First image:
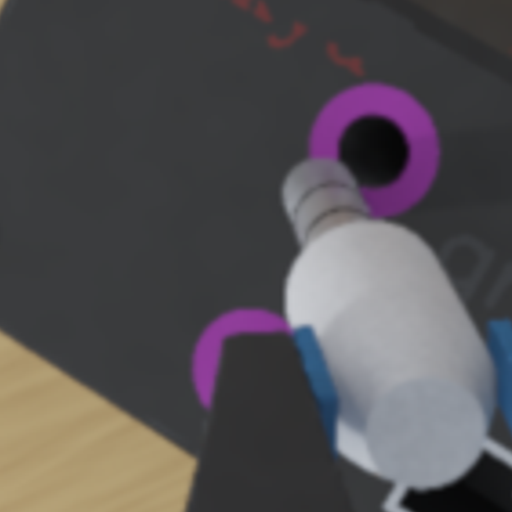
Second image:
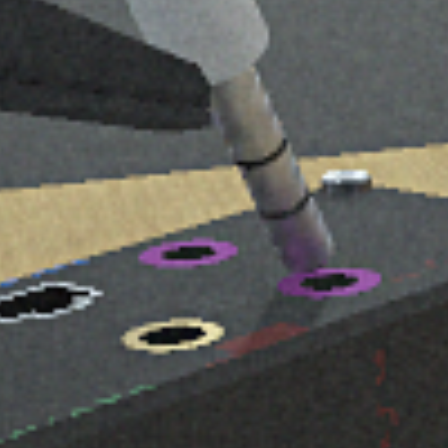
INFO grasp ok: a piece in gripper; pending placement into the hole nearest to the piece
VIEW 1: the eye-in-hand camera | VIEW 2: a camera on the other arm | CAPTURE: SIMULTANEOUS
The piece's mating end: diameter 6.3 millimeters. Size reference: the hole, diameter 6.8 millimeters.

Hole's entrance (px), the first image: [373, 151]
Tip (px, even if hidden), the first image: [318, 189]
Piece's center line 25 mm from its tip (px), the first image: [356, 276]
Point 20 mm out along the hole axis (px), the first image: [298, 175]
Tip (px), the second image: [311, 260]
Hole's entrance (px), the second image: [329, 282]
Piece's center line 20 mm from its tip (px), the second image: [249, 125]
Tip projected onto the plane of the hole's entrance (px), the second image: [312, 270]
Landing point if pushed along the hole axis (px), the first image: [322, 187]
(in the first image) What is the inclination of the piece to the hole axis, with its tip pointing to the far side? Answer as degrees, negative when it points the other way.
22
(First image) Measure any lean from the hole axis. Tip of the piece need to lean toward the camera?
Yes
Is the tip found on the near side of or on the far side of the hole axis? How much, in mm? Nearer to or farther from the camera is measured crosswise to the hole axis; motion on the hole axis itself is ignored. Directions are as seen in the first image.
Far side, 6 mm
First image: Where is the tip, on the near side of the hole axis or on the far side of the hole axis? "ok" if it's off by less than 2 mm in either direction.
Far side
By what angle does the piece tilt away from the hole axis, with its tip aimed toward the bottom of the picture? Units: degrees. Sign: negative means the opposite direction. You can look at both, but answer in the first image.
-17
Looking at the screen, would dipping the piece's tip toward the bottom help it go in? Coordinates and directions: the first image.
Yes
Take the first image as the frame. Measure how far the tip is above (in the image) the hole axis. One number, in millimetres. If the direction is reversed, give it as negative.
-2
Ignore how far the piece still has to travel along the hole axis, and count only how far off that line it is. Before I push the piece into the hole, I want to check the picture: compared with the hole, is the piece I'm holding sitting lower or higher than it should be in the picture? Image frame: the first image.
lower
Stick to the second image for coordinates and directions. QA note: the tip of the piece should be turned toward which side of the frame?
Left
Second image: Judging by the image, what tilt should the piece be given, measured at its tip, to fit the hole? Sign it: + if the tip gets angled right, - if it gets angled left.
-17°
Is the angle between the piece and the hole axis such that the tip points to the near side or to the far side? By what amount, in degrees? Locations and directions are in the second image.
Far side, 22°
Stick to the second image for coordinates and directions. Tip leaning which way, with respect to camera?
Away from the camera.
